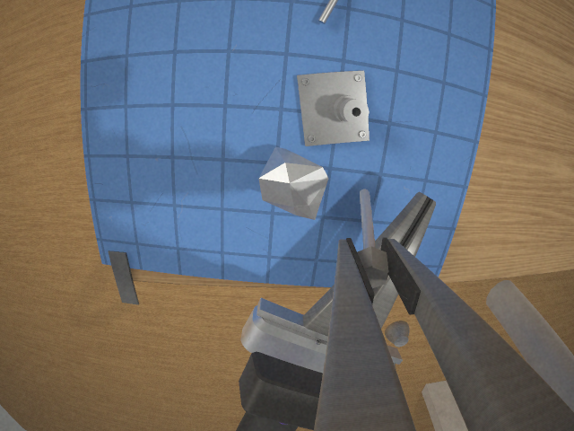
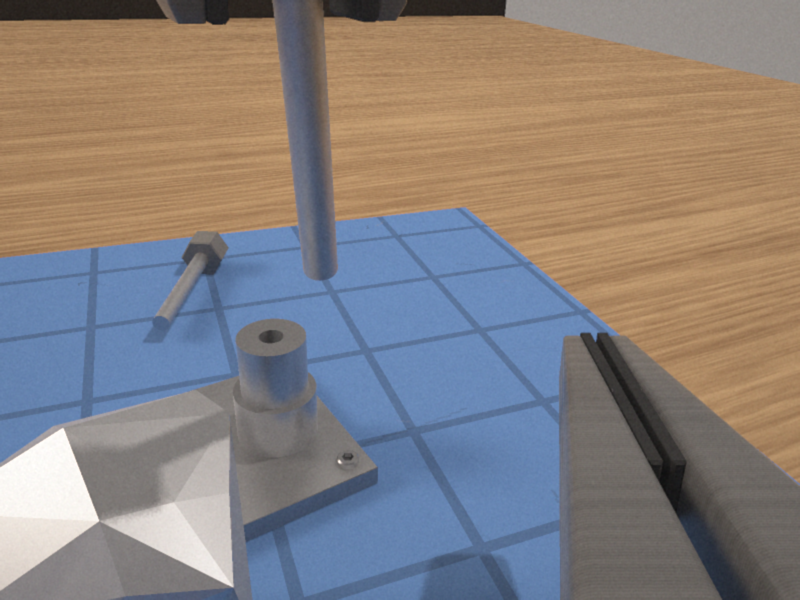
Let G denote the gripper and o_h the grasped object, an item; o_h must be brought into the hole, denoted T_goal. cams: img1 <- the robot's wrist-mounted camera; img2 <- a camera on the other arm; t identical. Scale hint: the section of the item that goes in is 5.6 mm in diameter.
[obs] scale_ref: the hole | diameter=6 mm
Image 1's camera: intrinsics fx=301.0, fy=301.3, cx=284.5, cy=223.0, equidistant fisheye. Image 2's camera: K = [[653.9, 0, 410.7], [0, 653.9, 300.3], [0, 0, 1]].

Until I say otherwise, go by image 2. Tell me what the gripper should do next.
Swing the item's back end 3 deg right and 19 deg away from the camera, pivoting on its leading end. Shift the item 10.2 mm left and 40.8 mm away from the camera. Then push it straight in.
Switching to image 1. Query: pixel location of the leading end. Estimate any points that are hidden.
(364, 193)
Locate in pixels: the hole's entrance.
(356, 111)
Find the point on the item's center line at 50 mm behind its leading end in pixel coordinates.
(370, 261)
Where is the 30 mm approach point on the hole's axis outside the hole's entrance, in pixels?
(368, 116)
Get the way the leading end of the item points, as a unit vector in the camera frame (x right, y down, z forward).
[0.14, -0.67, 0.73]
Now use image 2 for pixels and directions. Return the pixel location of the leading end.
(320, 268)
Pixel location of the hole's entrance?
(271, 336)
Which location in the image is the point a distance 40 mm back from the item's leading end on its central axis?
(300, 29)
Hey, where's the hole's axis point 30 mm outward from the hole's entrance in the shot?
(262, 221)
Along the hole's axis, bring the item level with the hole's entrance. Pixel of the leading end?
(325, 447)
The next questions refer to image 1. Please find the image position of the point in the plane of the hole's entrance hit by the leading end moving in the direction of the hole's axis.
(350, 174)
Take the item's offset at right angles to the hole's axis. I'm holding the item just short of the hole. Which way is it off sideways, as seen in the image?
Left.
